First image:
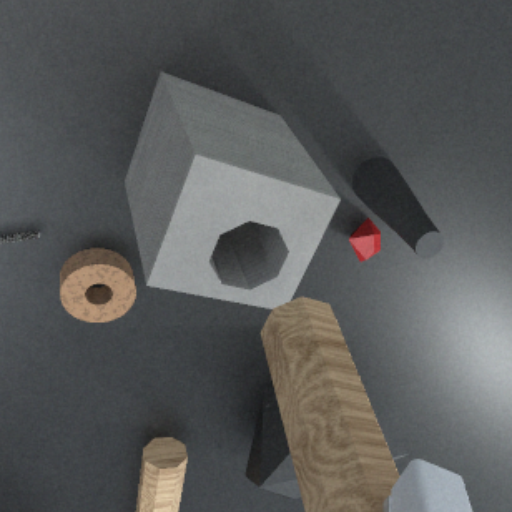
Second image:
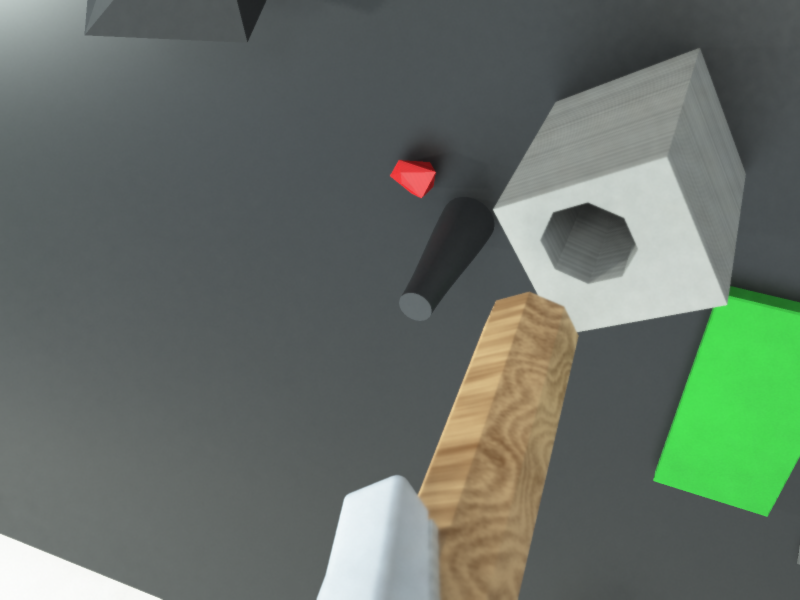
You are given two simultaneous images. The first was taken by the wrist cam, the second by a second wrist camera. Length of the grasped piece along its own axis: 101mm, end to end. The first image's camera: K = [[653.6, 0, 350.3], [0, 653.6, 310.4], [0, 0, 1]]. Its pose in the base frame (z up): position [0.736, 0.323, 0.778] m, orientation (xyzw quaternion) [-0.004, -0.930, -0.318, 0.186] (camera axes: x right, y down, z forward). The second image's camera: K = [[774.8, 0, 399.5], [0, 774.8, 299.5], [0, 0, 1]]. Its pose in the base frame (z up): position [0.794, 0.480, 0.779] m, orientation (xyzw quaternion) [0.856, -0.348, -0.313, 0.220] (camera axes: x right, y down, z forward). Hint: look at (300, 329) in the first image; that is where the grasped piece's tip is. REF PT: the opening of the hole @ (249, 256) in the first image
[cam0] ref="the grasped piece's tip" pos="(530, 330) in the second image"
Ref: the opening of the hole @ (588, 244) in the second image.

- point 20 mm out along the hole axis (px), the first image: (267, 296)
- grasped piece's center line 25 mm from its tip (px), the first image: (321, 395)
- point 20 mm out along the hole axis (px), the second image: (569, 293)
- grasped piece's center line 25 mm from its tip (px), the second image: (506, 407)
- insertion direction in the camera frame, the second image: [0.38, -0.59, 0.71]
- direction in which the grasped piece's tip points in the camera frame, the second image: [0.31, -0.56, 0.77]
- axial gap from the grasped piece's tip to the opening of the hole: 32 mm
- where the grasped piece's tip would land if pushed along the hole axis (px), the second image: (565, 249)
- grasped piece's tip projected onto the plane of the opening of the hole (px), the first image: (268, 261)
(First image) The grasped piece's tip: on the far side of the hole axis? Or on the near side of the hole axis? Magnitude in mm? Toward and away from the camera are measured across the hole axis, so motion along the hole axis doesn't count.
4 mm to the far side
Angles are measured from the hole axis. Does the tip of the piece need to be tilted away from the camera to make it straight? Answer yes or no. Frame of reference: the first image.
no
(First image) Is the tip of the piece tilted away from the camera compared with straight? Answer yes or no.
yes
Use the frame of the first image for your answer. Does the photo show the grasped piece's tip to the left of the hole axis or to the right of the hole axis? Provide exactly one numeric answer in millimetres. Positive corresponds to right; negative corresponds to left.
+4
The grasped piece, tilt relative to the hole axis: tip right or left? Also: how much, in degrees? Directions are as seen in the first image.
5 deg right
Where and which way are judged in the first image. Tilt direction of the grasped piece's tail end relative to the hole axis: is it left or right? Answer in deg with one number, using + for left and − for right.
+5
